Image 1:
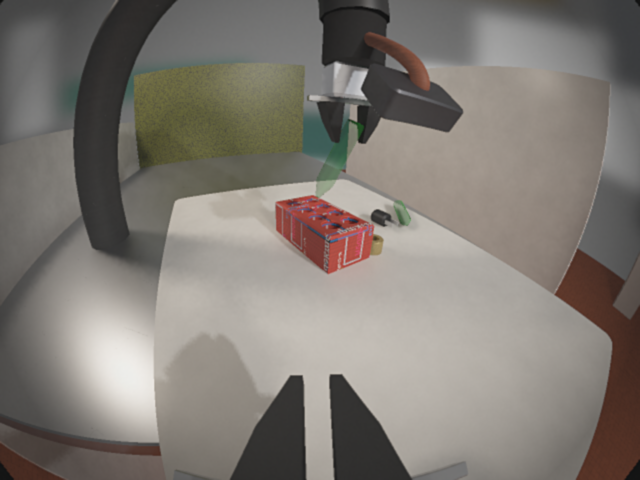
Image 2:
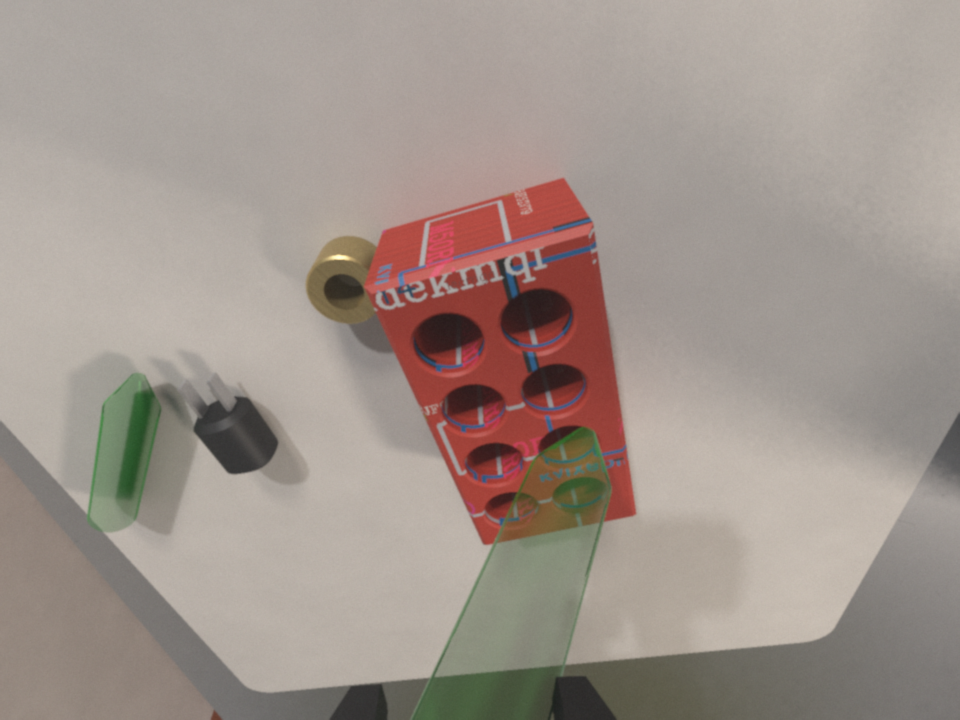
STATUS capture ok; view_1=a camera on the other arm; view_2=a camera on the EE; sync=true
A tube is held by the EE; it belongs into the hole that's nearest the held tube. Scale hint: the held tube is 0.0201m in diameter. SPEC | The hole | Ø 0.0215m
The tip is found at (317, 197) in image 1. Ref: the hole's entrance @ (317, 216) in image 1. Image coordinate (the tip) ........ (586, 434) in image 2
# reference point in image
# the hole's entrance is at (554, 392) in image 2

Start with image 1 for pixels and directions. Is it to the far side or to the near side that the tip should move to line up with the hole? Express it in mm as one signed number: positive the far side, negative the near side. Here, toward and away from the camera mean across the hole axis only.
8

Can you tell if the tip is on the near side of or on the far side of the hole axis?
near side

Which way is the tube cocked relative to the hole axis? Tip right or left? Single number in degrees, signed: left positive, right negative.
24

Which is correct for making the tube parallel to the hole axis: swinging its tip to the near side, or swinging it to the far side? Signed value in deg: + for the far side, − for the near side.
8

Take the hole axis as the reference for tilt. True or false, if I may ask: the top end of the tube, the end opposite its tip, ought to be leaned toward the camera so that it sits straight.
True

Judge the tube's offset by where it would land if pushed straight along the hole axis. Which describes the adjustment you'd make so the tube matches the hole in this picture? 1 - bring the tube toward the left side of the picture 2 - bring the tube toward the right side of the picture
2

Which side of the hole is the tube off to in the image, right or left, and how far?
Left, 1 mm
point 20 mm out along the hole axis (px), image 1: (318, 200)
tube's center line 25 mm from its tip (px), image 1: (327, 177)
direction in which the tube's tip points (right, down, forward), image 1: [-0.45, 0.85, 0.28]
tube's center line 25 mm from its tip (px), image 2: (561, 502)
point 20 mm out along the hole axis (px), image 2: (565, 436)
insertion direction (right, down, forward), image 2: [-0.03, -0.57, 0.82]
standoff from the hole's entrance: 27 mm
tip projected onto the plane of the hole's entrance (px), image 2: (568, 374)
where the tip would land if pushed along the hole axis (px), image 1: (316, 218)

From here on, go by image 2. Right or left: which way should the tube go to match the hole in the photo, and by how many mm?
Left, 6 mm
